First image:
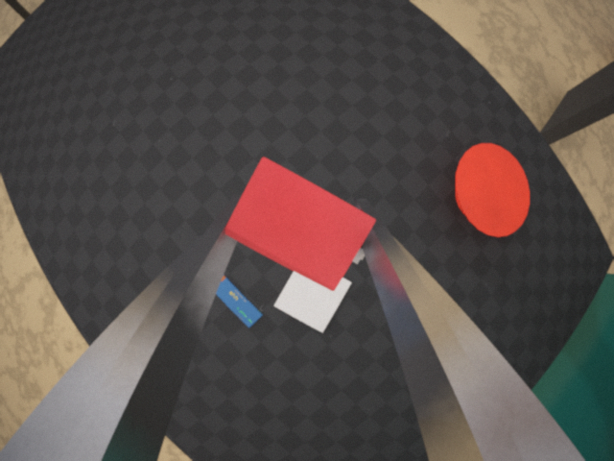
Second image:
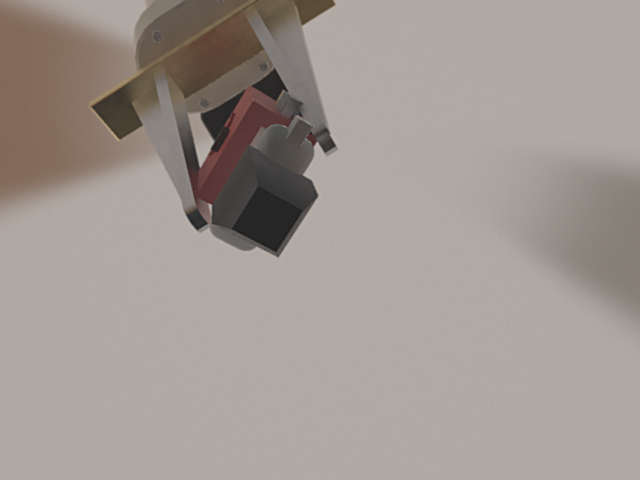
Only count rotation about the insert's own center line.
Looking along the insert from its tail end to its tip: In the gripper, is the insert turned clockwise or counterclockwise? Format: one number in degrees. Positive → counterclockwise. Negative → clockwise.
-27

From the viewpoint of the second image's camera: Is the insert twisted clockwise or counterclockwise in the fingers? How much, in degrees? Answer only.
27° counterclockwise
